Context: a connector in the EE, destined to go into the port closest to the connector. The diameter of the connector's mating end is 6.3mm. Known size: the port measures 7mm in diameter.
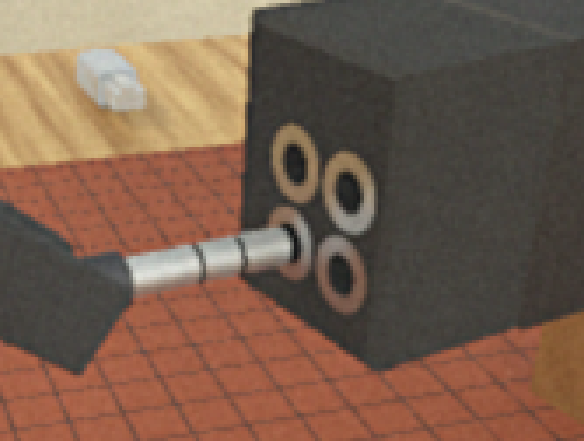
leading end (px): (285, 244)
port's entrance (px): (289, 242)
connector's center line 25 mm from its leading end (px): (149, 273)
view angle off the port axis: 56°
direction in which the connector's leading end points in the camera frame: [0.91, -0.23, 0.35]
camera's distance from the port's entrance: 20.4 cm
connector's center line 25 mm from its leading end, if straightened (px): (155, 278)
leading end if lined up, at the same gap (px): (287, 243)
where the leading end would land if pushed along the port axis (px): (287, 244)

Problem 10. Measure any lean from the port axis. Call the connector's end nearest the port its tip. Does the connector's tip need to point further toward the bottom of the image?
No

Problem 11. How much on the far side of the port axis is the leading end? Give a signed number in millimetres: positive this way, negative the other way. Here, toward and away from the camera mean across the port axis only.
0.8

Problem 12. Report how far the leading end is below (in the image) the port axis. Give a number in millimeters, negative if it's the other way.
0.1

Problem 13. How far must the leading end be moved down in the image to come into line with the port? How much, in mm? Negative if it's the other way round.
-0.1
